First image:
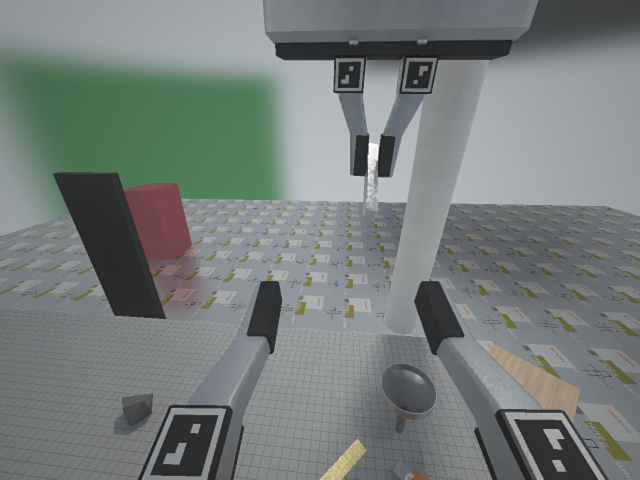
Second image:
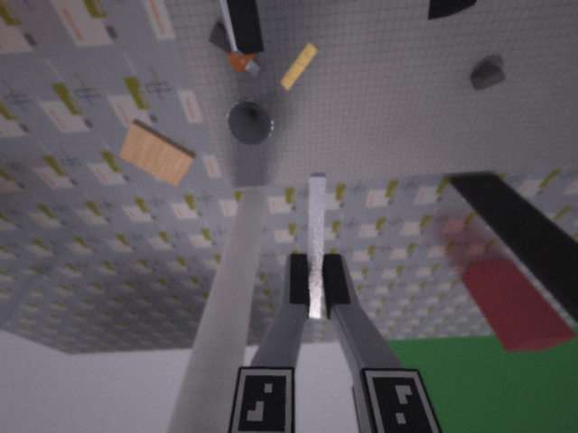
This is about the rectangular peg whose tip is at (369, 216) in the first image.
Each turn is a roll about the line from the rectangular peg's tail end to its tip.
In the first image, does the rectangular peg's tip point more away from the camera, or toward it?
Toward
